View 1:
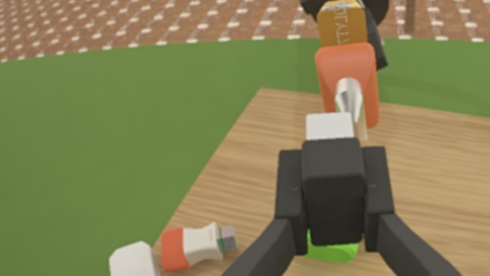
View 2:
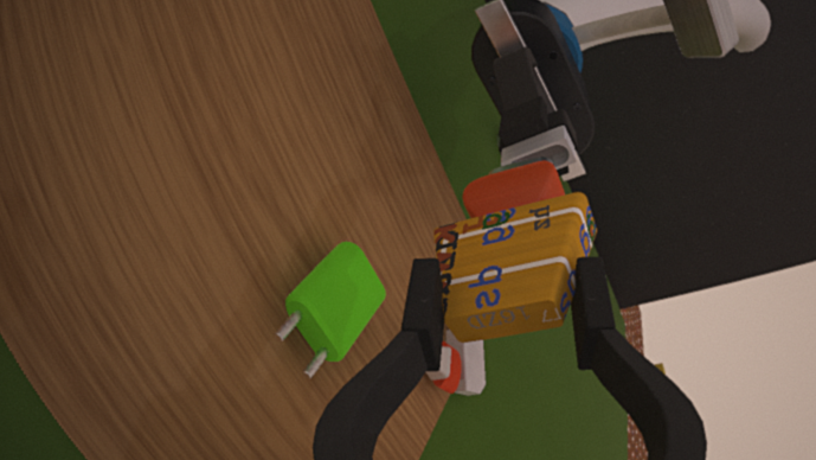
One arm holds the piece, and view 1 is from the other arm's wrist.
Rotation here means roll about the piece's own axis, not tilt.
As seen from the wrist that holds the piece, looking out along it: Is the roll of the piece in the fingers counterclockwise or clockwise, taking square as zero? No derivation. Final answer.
Counterclockwise
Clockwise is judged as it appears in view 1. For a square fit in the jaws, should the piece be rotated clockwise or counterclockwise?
Counterclockwise
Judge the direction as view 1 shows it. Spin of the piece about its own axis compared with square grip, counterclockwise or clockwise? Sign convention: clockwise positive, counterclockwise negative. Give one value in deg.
20
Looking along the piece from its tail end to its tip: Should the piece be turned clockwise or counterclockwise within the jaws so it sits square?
Clockwise
